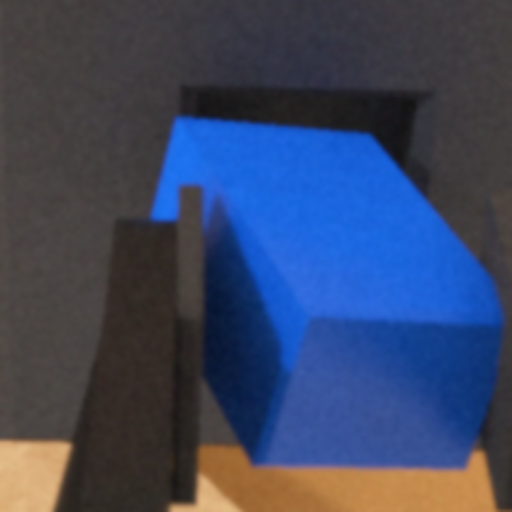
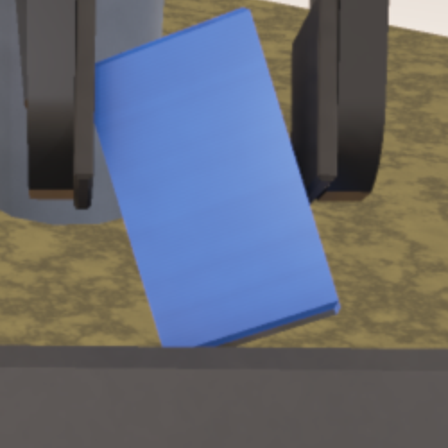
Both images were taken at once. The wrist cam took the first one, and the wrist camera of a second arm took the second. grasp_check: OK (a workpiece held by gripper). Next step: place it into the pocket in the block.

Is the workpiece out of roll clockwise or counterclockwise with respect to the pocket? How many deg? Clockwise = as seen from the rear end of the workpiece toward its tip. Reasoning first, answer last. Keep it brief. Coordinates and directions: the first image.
Across its tip, its midline runs from (162, 188) to (339, 201)
Matched to the pocket, that would run from (160, 207) to (342, 183)
So it's rolled about 13° clockwise
So: Clockwise, 13 deg

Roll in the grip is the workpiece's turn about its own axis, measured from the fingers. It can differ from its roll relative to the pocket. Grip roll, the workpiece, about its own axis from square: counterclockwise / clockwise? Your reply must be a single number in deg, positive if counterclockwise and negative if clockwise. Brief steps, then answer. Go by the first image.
Across its tip, its midline runs from (162, 188) to (339, 201)
Square in the fingers, that would run from (160, 207) to (342, 183)
So it's rolled about 12° clockwise
So: -12

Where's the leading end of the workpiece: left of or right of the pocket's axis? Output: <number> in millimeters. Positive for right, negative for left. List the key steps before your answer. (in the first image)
Tip at (252, 195), pocket at (303, 180)
Gap along the axis ≈ 2.6 mm
Pushed straight in, it lands at (251, 178)
Its miss has a component of 51.3 px left
Scale that way ≈ 13.52 px/mm
Offset = 51.3 / 13.52 = 3.8 mm
So: -3.8

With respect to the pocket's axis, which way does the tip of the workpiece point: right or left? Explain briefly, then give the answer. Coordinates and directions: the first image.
Tip at (252, 195)
20 mm back along its center line: (353, 341)
If it were straight, that would be at (259, 351)
The difference has a component of 94.0 px right
At about 15.66 px/mm, that's 94.0 / 15.66 = 6.0 mm
Its rear end leans asin(6.0 / 20) = 17° that way, so its tip points left
So: Left

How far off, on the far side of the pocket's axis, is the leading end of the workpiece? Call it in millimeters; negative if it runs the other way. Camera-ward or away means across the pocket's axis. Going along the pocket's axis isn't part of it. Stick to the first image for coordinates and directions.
-0.5
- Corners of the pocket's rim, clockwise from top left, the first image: (197, 101), (419, 106), (404, 255), (192, 251)
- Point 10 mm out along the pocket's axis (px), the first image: (309, 251)
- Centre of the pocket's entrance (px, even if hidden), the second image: (213, 365)
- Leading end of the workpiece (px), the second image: (257, 336)
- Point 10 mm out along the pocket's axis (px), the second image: (214, 252)
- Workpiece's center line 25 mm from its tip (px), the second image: (175, 66)
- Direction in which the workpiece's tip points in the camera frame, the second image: [0.29, 0.96, -0.01]
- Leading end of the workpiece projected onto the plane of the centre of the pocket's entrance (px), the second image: (257, 365)

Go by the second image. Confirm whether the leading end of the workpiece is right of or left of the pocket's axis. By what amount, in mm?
Right, 3.8 mm

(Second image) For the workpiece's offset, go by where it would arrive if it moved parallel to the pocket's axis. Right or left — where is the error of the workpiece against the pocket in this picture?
Right
